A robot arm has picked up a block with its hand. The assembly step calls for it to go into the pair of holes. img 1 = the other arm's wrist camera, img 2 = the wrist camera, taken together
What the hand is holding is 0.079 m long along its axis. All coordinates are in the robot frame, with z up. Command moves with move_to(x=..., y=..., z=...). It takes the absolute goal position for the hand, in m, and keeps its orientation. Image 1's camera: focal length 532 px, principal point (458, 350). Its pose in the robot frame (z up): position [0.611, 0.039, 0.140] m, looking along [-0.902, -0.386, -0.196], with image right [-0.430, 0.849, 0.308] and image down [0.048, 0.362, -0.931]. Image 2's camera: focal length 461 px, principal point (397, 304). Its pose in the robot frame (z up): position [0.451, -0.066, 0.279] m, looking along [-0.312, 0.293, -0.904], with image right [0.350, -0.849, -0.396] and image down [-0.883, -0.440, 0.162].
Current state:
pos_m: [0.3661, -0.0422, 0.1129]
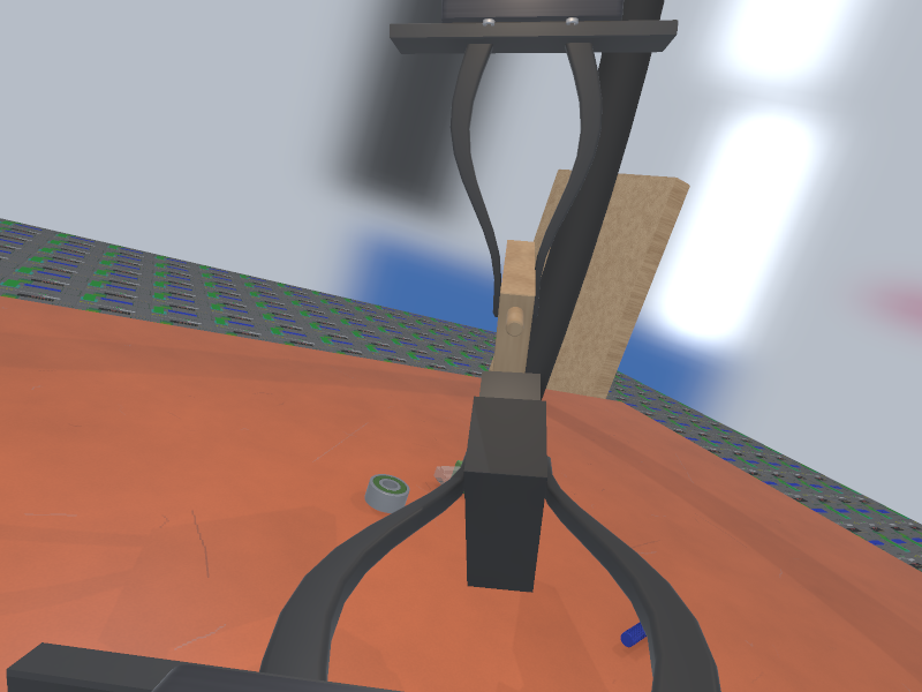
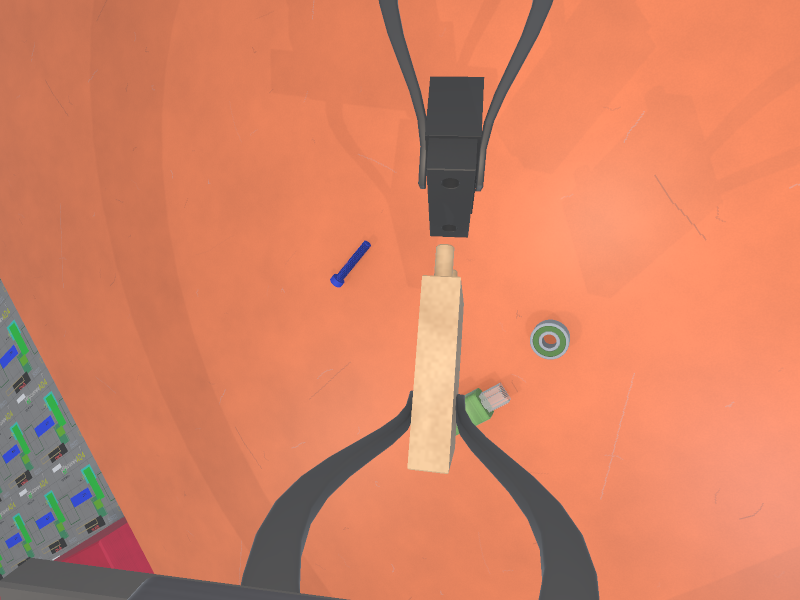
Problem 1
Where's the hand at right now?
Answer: [0.3661, -0.0422, 0.1129]
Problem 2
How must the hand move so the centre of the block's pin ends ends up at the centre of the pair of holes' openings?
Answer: move_to(x=0.3838, y=-0.0299, z=0.0967)
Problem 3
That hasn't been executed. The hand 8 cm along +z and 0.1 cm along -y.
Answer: move_to(x=0.3661, y=-0.0432, z=0.1929)
